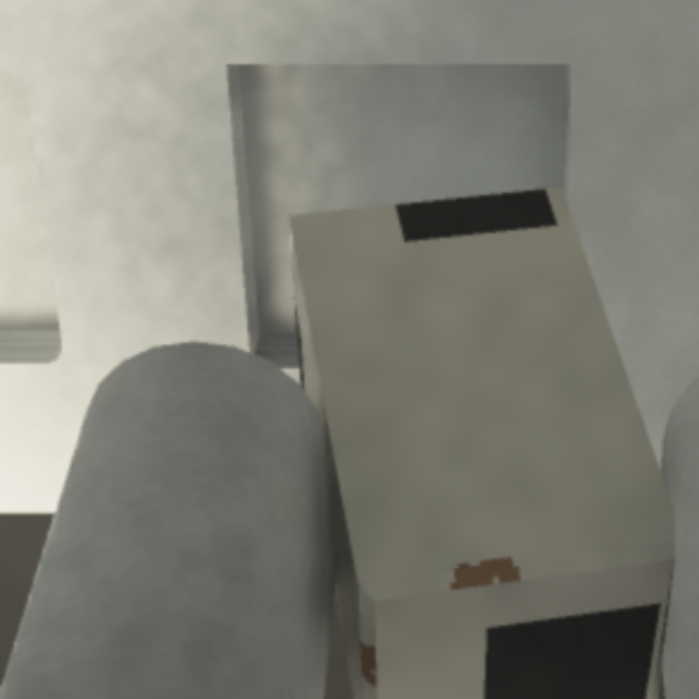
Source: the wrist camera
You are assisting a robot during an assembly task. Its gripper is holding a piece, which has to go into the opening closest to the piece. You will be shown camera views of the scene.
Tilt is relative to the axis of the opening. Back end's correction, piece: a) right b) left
b

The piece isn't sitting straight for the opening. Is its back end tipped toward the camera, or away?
Away

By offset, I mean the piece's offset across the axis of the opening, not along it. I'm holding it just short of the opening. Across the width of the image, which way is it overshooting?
To the right.
